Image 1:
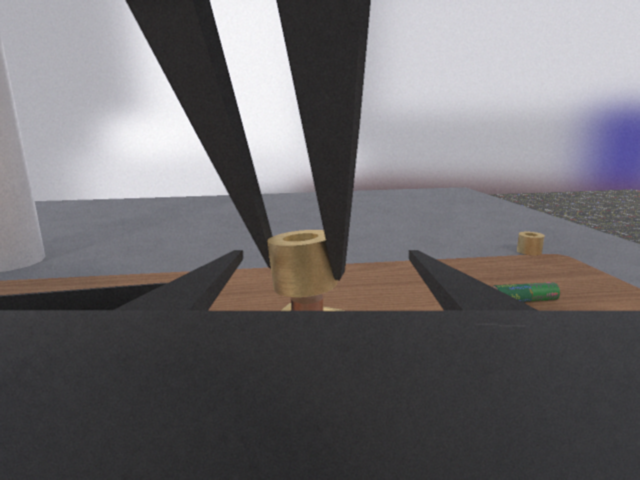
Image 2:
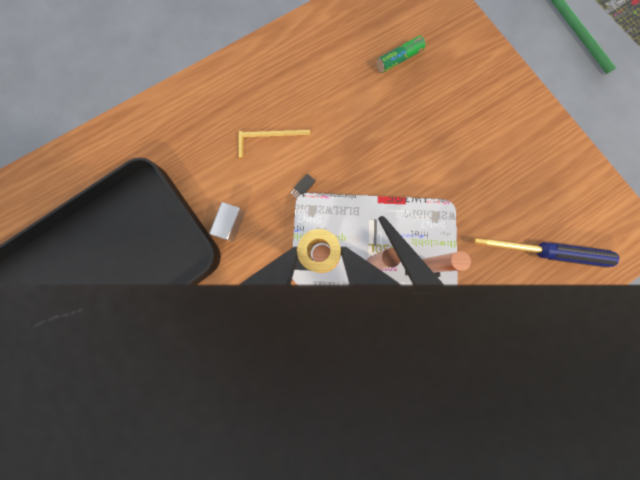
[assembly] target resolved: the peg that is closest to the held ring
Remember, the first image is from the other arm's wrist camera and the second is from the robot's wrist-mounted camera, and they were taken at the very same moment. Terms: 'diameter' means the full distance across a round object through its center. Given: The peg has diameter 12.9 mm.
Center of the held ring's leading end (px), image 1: [305, 285]
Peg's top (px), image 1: [306, 297]
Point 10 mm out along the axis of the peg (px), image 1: [306, 273]
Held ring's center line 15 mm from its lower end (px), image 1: [301, 248]
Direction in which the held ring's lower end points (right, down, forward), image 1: [0.09, 0.97, 0.23]
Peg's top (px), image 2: [322, 254]
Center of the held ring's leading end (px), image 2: [321, 253]
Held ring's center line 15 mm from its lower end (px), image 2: [319, 251]
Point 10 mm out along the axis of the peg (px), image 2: [322, 252]
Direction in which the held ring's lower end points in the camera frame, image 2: [0.09, 0.15, 0.98]
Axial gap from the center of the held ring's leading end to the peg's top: 5 mm
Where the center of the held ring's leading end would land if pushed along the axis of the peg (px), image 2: [321, 254]
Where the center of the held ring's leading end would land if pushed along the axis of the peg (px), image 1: [305, 296]
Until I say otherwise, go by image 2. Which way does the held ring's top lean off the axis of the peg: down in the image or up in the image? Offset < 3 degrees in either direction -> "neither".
neither
